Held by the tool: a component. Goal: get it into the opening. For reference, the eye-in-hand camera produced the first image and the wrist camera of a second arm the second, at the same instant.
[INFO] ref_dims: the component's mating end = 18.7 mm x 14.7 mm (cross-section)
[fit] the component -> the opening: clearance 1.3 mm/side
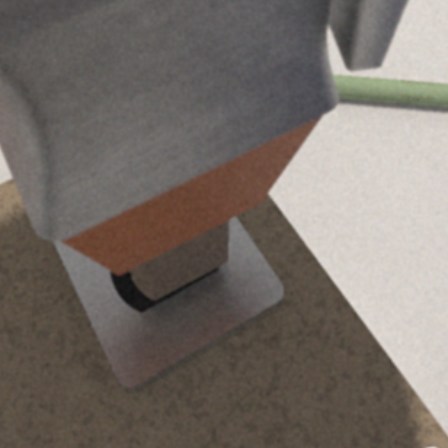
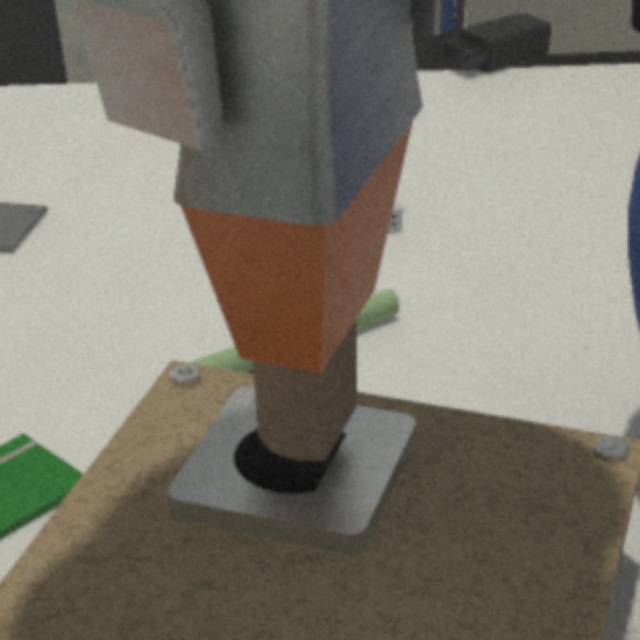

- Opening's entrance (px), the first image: x=164, y=262
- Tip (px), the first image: x=177, y=258
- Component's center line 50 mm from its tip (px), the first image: x=162, y=96
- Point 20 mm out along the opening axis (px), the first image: x=157, y=213
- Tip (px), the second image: x=312, y=429
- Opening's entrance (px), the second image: x=295, y=455
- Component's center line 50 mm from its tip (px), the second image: x=305, y=134
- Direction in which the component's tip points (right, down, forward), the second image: [0.03, 0.71, 0.70]
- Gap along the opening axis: 5 mm
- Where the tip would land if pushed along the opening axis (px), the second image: x=312, y=451
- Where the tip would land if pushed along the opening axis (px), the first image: x=178, y=268
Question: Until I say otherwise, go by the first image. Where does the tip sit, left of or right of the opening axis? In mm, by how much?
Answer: Right, 3 mm
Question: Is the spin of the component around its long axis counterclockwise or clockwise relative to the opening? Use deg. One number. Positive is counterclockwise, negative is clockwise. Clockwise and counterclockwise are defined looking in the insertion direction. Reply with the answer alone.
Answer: -1.3
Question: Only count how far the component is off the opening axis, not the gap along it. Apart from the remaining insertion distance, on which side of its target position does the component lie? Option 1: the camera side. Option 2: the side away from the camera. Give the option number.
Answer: 1
